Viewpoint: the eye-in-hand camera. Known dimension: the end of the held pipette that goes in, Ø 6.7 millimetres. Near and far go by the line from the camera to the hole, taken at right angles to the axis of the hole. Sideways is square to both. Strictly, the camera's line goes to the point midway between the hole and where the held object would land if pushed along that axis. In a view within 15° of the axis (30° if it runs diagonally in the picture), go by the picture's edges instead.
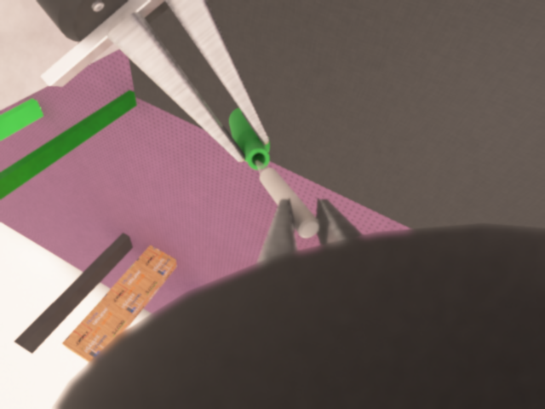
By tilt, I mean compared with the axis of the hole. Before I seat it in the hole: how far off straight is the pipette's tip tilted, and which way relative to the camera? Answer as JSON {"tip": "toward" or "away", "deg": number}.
{"tip": "toward", "deg": 9}

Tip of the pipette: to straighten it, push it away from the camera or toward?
Away

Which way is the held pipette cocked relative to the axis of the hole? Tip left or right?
left

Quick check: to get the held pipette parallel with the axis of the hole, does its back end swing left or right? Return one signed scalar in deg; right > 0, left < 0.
-8
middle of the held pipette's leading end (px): (256, 161)
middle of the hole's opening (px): (258, 159)
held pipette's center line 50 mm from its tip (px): (296, 211)
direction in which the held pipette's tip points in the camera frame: [-0.33, -0.52, 0.79]
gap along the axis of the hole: 3 mm
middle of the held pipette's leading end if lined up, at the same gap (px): (259, 161)
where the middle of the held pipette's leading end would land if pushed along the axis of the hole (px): (256, 159)
